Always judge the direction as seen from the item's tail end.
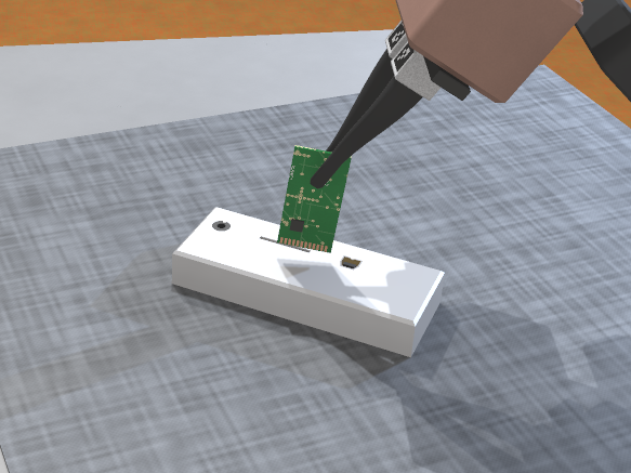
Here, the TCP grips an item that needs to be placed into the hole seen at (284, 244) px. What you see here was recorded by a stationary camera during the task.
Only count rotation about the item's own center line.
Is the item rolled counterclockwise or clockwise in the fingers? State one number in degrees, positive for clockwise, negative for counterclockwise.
8.9
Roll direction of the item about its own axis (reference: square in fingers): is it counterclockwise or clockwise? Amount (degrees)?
clockwise, 8.9 degrees
